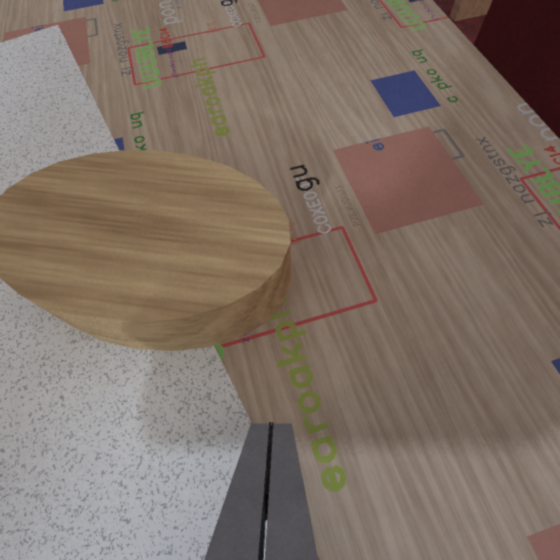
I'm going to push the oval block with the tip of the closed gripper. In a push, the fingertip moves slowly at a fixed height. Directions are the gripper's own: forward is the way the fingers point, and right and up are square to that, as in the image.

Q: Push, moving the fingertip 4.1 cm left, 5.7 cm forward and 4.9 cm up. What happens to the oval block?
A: It slides, and turns counterclockwise by about 10° (seen from above).
